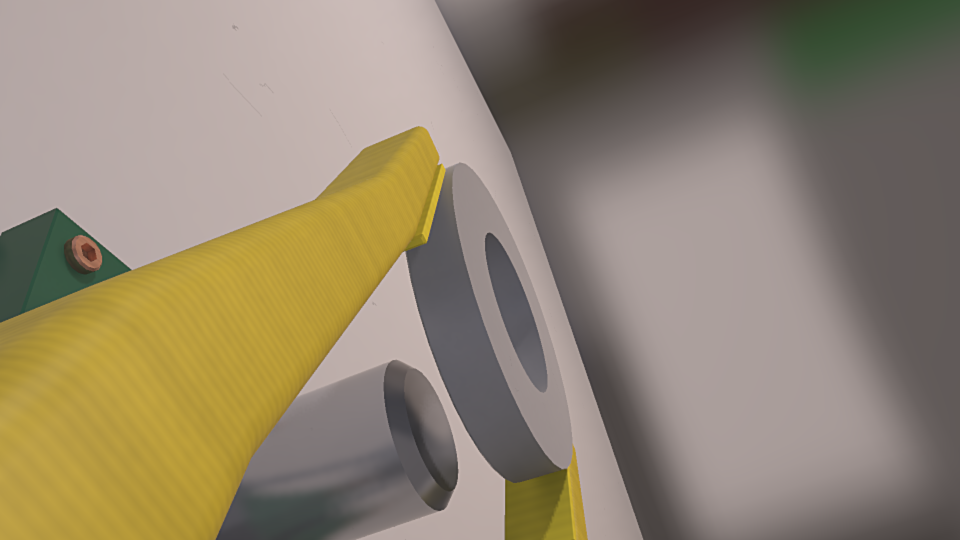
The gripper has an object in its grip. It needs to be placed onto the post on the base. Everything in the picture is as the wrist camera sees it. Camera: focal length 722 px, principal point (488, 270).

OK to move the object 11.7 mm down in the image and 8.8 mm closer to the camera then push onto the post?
Not yet. Swing the object's tail end 2° farther from the camera, pivoting on its leading end. Then make that move, and slide it straight on.
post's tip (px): (432, 428)
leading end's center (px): (472, 327)
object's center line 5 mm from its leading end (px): (503, 316)
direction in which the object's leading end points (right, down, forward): [-0.92, 0.33, 0.20]
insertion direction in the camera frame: [-0.92, 0.36, 0.15]
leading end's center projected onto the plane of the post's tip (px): (421, 346)
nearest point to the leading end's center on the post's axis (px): (488, 408)
